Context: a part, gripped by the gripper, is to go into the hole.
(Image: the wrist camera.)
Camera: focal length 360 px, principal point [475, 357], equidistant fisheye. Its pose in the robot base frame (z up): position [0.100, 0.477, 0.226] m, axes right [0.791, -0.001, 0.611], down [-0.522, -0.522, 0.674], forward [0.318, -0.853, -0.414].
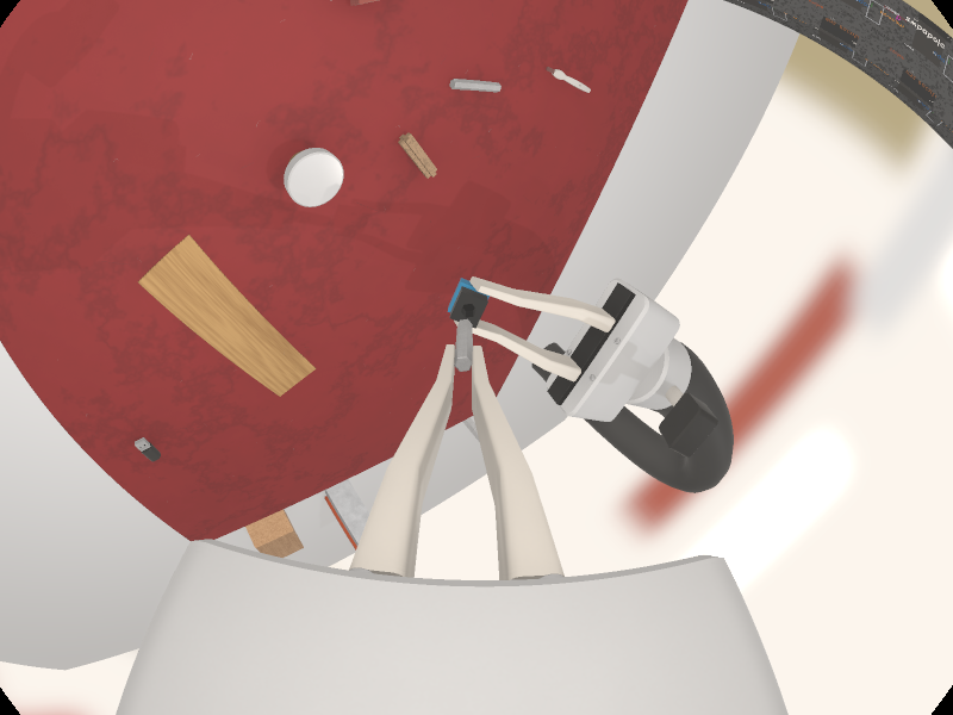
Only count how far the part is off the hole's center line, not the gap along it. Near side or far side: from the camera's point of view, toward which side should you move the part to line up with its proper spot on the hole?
Near side
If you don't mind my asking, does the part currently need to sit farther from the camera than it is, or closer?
closer
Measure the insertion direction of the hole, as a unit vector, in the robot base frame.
[0.52, -0.51, -0.69]
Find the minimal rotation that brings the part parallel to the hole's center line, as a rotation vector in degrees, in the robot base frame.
[0, 0, 0]
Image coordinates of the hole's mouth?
[468, 310]
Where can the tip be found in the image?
[464, 325]
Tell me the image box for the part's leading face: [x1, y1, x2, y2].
[458, 319, 471, 330]
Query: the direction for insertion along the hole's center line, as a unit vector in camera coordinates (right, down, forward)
[-0.01, -0.47, 0.88]
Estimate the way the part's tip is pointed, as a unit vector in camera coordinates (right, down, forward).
[-0.01, -0.47, 0.88]
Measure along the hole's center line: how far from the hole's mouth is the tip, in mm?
7.7 mm
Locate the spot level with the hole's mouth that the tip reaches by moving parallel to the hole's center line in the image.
[465, 320]
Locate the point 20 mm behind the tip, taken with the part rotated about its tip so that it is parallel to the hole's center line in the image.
[464, 341]
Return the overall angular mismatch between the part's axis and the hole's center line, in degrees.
0.0
